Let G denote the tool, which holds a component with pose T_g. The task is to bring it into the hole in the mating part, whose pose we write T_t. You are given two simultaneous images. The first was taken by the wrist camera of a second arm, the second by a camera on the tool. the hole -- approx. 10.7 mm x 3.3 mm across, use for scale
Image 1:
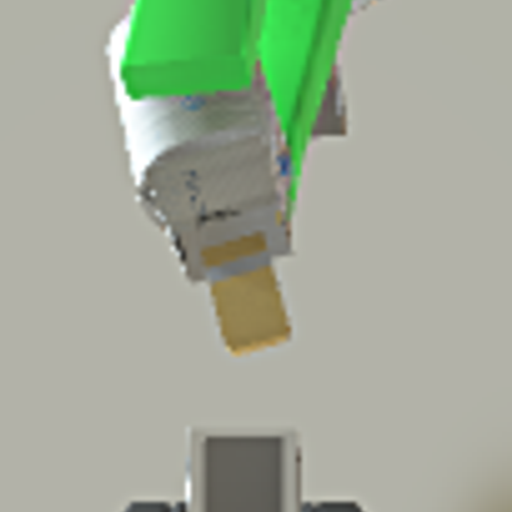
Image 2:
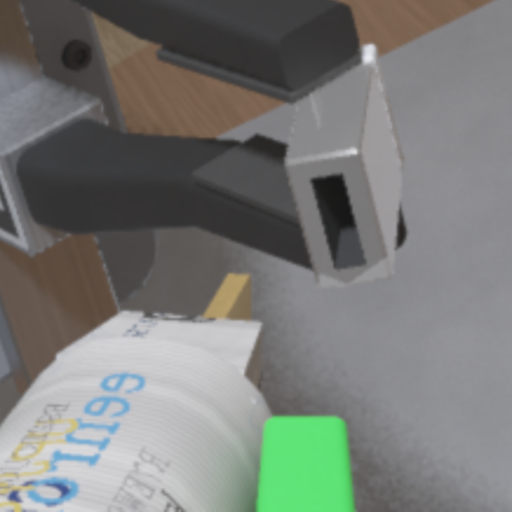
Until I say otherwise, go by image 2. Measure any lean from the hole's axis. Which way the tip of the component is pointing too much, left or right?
It points too much to the right.
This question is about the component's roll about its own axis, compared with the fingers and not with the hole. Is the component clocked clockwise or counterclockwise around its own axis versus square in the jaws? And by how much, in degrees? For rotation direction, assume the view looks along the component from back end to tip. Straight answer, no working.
clockwise, 1 degree
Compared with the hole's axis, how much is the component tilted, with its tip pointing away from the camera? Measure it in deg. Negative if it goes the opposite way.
10
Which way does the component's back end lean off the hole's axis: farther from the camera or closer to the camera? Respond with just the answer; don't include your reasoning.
closer
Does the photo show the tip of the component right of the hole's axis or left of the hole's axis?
left
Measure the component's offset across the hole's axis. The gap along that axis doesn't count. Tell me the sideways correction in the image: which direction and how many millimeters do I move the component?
Right, 7.4 mm
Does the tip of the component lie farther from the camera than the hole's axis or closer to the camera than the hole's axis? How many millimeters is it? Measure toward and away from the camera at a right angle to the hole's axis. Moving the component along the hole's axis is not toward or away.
farther, 5.6 mm
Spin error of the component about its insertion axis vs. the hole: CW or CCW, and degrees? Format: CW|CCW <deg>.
CW 13
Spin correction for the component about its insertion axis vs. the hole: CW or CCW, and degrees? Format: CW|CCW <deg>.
CCW 13
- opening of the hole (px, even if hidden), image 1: (243, 443)
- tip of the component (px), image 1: (260, 346)
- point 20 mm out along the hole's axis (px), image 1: (243, 331)
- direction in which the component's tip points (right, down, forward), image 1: [0.20, 0.81, -0.56]
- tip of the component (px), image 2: (243, 313)
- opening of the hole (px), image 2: (338, 222)
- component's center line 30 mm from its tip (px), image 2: (155, 474)
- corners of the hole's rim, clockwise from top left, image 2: (310, 178), (342, 172), (367, 265), (334, 270)
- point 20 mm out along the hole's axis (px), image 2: (319, 344)
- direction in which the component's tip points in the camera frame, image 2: [0.14, -0.16, 0.98]
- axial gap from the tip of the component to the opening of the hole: 10.0 mm
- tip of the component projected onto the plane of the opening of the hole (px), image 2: (256, 255)
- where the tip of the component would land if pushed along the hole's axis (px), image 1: (260, 404)
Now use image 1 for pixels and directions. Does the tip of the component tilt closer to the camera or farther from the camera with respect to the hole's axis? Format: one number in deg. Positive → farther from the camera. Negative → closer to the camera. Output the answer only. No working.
3
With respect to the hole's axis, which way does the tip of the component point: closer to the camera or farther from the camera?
farther
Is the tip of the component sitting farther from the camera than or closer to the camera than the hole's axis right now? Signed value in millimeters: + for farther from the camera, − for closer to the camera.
-8.9
